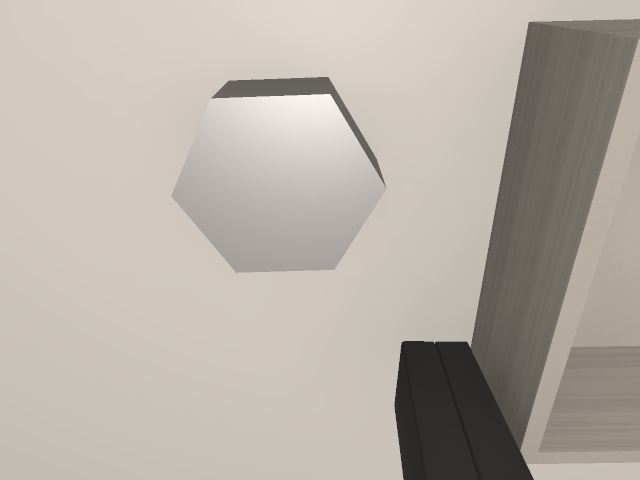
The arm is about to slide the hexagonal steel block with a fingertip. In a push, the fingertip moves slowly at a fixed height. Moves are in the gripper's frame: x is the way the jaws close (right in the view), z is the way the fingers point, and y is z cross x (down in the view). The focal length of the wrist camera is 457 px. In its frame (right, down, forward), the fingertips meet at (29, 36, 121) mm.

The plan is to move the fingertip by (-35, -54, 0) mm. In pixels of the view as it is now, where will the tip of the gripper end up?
(289, 184)

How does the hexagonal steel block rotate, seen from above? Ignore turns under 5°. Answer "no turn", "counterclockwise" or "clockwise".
no turn
